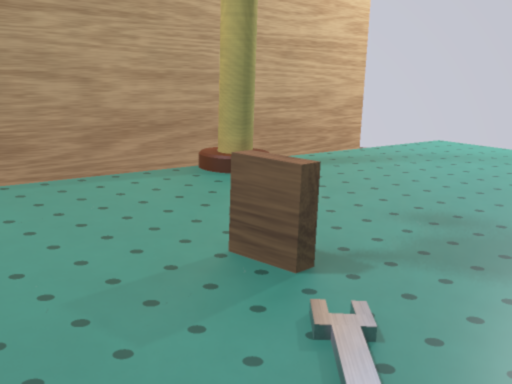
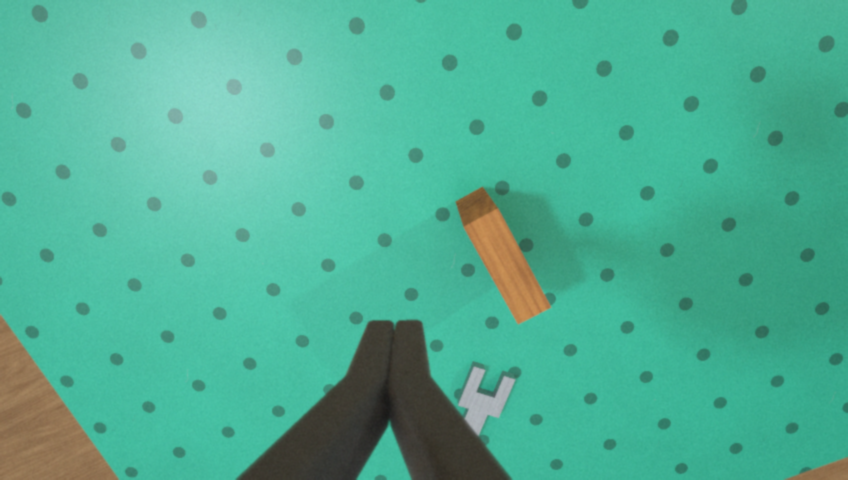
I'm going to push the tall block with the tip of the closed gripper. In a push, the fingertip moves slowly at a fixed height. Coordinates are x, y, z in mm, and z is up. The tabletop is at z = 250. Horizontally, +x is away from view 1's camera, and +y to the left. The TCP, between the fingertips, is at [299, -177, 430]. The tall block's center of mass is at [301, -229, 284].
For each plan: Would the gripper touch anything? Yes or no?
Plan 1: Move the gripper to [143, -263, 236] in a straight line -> Yes
